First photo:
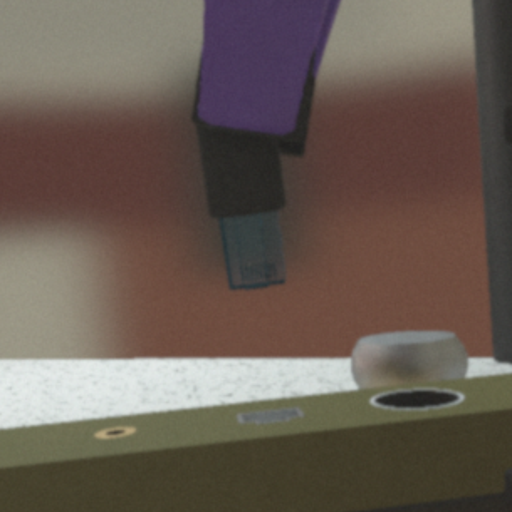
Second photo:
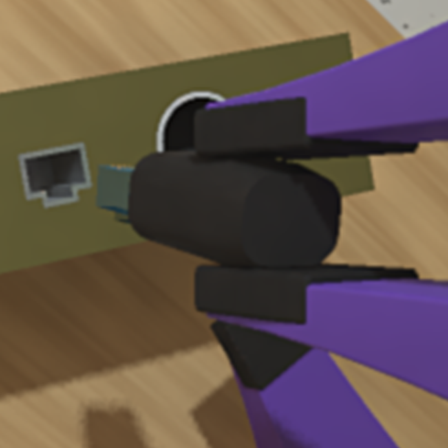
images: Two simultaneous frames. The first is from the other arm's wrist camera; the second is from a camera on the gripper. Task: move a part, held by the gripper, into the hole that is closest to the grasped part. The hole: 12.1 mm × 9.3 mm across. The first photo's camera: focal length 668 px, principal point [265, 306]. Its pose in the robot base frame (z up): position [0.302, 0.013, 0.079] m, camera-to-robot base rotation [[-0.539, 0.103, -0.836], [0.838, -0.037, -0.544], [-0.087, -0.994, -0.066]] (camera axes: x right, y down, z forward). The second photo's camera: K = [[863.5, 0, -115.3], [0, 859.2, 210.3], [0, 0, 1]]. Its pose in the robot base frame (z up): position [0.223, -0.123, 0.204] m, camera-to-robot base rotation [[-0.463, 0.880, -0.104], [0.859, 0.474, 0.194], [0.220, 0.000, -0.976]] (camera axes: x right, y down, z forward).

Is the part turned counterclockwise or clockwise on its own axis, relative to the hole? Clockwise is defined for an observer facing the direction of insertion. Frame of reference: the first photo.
Clockwise
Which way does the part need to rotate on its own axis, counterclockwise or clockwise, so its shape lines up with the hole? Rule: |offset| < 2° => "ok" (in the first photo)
Counterclockwise
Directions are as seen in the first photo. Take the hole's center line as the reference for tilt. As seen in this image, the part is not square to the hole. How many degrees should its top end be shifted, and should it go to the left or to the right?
3 degrees, to the right
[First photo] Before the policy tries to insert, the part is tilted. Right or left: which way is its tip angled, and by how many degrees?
Right, 3 degrees
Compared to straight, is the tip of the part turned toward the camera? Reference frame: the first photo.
No
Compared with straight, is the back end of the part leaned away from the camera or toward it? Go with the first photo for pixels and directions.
Toward the camera
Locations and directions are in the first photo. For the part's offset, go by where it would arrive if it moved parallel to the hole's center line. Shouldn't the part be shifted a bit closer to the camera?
No
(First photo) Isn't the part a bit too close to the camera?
Yes
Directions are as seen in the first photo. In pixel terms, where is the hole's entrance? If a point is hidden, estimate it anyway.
[269, 415]
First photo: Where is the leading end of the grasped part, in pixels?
[258, 284]
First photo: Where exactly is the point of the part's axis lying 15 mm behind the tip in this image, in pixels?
[248, 213]
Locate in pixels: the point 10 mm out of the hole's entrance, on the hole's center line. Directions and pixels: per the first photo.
[265, 369]
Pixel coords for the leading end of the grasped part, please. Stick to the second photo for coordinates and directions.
[129, 186]
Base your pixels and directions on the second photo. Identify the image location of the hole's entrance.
[55, 170]
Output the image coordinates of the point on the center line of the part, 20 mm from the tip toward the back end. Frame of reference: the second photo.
[193, 199]
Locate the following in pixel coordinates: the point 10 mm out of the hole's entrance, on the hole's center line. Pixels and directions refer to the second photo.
[77, 168]
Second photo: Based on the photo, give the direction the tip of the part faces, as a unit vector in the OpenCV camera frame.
[-0.18, -0.12, 0.98]
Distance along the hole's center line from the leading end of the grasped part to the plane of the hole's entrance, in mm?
28.6 mm
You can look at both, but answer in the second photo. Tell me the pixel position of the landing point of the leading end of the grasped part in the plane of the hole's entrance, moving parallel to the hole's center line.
[57, 190]
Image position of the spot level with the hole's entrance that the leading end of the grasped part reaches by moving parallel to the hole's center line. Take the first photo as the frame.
[270, 419]
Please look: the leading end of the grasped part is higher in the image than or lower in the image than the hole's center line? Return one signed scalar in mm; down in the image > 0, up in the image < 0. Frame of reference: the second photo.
3.9
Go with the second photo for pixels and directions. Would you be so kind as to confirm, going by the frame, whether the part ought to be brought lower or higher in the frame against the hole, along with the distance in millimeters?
Higher, 3.9 mm
